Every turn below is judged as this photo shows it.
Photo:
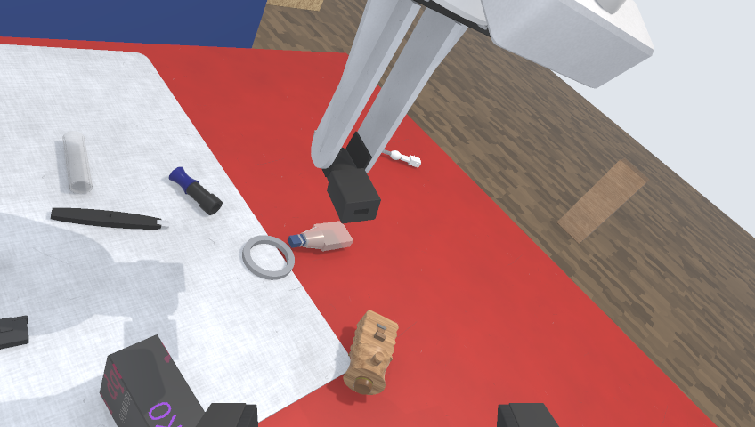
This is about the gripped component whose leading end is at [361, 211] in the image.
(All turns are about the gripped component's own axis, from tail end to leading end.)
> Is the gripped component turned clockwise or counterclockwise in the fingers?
Counterclockwise

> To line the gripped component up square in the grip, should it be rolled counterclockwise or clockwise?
Clockwise
